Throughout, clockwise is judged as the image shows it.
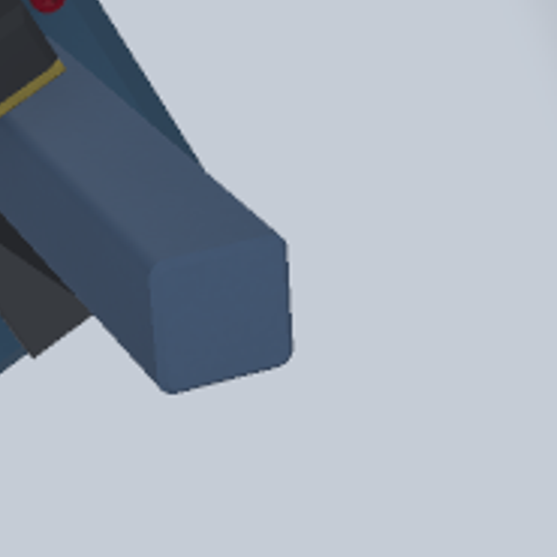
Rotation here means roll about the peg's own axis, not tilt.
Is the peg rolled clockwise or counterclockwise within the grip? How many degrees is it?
clockwise, 26 degrees
